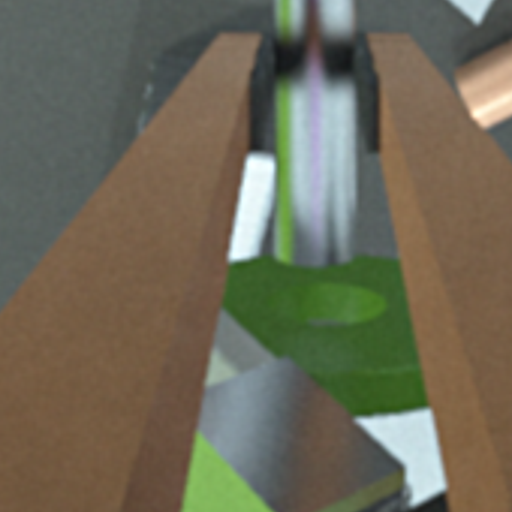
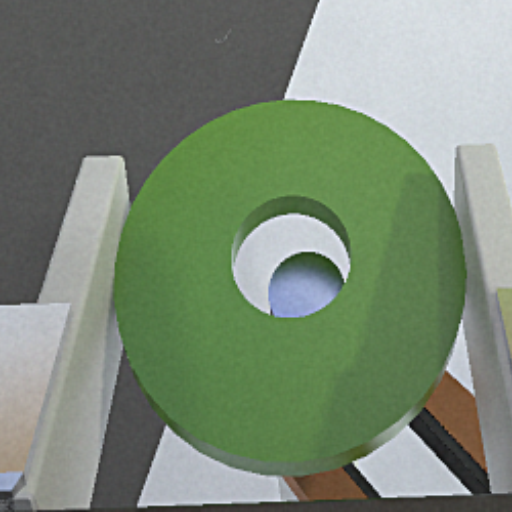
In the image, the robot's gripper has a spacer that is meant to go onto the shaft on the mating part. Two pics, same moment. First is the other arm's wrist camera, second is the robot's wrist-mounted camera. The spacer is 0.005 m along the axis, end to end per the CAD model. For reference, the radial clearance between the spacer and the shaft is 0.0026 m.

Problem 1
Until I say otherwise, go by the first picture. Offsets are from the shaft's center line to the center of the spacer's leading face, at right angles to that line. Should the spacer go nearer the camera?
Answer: Yes
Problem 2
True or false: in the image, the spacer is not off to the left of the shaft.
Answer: True
